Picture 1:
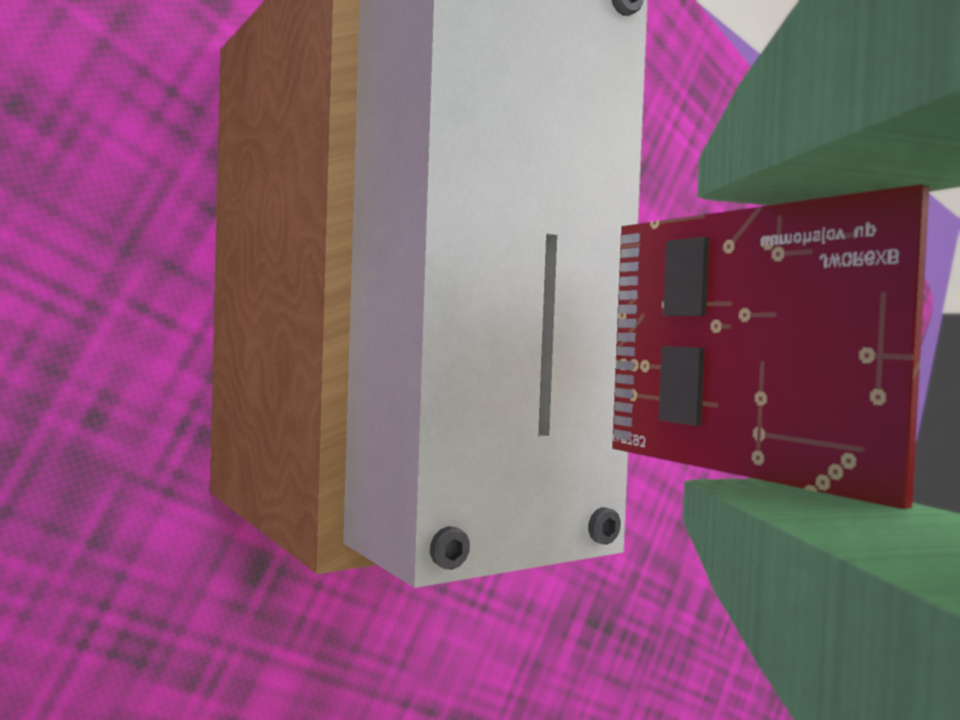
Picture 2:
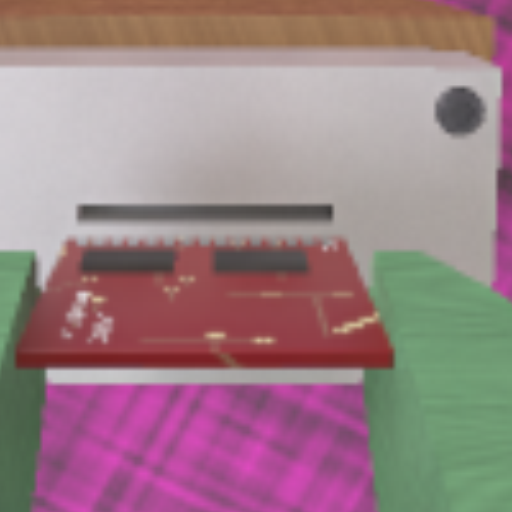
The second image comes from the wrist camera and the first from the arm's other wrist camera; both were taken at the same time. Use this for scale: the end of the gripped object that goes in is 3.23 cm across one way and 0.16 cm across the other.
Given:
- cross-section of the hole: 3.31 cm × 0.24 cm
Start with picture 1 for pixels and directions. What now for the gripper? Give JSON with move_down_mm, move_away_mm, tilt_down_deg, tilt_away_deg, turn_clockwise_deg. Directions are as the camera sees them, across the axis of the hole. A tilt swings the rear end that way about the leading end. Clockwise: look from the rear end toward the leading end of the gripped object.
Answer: {"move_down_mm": 0.0, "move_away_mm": -0.1, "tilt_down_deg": 0, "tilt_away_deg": 0, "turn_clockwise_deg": 0}
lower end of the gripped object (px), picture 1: (619, 338)
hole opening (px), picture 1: (547, 335)
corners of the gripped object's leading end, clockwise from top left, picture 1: (620, 226), (628, 227), (619, 448), (610, 448)
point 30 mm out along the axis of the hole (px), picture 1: (689, 340)
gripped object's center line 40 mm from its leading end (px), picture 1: (892, 347)
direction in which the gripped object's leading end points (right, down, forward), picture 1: [-0.55, -0.05, 0.84]
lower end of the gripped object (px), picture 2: (205, 243)
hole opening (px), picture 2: (205, 213)
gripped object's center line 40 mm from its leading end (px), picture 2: (204, 351)
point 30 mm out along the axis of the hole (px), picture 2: (205, 273)
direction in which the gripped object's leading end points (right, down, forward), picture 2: [0.00, -0.17, 0.99]
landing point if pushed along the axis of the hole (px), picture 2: (205, 213)
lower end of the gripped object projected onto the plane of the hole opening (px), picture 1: (548, 335)
